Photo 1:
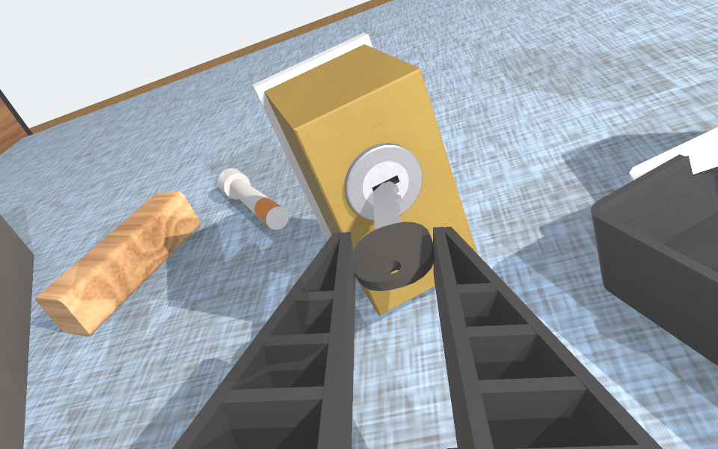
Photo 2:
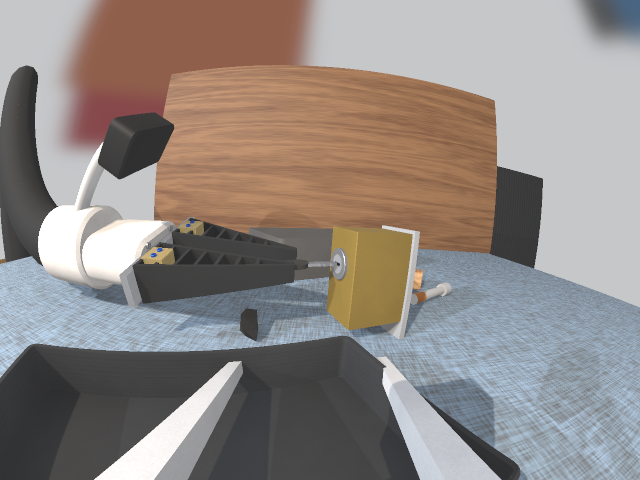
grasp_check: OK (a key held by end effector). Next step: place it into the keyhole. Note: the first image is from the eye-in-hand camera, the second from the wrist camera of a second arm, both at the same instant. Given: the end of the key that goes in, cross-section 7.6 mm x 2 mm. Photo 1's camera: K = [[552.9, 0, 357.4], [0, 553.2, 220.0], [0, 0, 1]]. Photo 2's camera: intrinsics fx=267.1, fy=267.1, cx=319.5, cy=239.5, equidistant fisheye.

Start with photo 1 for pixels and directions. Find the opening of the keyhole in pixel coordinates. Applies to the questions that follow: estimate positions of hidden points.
(385, 184)
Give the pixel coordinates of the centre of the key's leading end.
(387, 185)
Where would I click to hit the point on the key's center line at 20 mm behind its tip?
(390, 230)
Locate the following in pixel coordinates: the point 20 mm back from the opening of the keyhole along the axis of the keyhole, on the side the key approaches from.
(414, 213)
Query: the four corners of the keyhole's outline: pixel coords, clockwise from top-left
(371, 187), (397, 174), (399, 181), (374, 194)
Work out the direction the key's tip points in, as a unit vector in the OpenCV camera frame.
[-0.01, -0.61, 0.79]
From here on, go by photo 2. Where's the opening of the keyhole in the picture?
(337, 263)
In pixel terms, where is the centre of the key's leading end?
(336, 263)
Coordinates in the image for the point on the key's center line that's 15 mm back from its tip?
(315, 264)
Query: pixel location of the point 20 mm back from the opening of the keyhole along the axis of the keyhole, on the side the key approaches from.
(310, 264)
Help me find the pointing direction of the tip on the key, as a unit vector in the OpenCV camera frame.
[1.00, -0.02, 0.02]
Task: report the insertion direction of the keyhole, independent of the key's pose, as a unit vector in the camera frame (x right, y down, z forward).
[0.92, 0.02, 0.38]
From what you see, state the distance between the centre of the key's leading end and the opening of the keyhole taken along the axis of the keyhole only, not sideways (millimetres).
1
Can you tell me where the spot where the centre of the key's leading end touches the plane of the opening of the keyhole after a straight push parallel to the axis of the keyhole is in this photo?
(337, 263)
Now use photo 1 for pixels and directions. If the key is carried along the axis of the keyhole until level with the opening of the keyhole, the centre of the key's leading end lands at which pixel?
(386, 184)
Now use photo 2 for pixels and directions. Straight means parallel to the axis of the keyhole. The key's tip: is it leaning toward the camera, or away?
toward
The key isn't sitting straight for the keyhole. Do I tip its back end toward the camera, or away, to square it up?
Toward
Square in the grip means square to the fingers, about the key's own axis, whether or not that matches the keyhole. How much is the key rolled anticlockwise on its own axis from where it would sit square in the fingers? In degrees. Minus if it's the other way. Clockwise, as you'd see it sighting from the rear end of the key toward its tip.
+15
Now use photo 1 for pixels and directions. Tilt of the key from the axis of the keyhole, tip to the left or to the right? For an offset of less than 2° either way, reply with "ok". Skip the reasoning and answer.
right
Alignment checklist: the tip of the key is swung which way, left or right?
right
